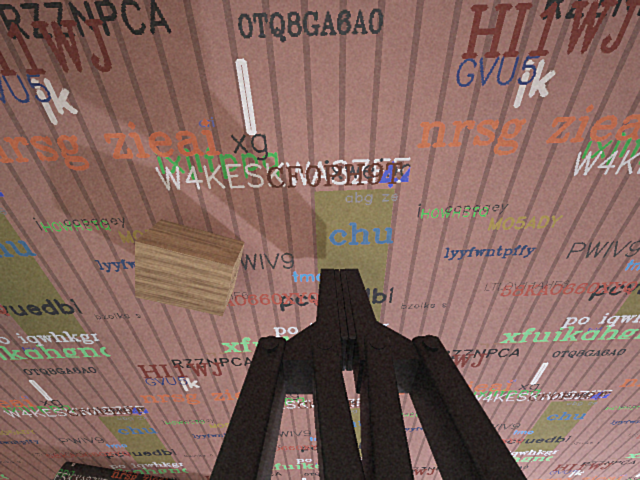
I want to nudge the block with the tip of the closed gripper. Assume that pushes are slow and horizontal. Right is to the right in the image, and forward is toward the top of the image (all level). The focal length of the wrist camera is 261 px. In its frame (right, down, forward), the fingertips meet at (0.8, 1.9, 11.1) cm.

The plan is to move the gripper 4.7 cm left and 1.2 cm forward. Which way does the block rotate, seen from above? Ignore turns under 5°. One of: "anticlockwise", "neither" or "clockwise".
anticlockwise

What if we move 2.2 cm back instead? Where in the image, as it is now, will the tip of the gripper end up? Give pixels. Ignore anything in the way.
(336, 320)

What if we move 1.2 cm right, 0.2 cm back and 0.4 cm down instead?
(363, 280)

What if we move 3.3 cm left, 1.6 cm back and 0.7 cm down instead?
(266, 301)
